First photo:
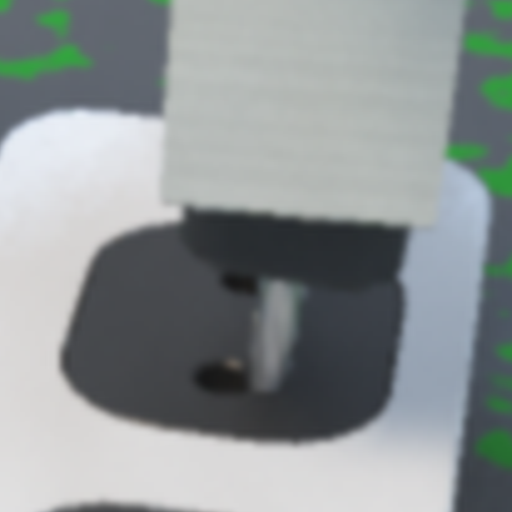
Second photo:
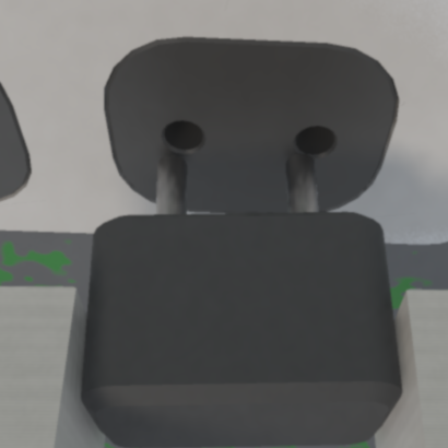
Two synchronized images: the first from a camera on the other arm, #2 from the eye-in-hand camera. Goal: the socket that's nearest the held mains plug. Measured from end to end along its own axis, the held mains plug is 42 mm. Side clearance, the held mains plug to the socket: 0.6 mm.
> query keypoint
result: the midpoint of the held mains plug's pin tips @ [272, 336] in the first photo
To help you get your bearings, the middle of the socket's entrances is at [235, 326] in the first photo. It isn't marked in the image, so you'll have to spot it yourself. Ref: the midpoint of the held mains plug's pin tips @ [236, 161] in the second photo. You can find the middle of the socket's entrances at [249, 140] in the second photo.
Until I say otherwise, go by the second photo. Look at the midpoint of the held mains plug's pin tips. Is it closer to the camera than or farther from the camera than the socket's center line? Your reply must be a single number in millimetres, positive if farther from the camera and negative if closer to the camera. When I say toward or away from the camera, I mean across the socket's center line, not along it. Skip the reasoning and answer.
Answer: 3.8
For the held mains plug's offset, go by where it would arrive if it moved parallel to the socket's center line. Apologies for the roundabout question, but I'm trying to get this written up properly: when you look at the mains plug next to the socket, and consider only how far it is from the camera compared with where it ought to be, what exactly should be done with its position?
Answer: Move it closer to the camera
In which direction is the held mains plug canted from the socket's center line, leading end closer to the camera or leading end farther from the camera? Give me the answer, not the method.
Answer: closer
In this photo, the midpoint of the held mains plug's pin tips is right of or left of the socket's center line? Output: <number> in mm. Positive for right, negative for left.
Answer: -1.9
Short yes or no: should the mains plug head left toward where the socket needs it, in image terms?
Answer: No
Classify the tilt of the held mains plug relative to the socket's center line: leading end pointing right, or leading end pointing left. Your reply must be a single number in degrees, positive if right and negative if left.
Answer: -2
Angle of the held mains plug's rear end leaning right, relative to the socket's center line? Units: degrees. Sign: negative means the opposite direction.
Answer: 2
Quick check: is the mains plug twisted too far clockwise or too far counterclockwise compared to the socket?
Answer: counterclockwise
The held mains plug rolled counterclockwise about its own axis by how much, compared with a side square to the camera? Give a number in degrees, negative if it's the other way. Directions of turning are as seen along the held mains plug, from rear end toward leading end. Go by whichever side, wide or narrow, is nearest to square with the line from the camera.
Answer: -1
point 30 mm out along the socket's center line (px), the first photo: [265, 50]
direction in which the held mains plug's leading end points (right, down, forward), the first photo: [-0.07, 0.80, 0.59]
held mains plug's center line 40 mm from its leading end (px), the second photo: [241, 416]
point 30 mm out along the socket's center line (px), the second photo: [248, 320]
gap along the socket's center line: 0.5 mm
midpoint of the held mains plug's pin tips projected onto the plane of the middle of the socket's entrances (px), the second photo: [236, 159]
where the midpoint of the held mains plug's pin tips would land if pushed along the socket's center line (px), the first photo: [271, 340]
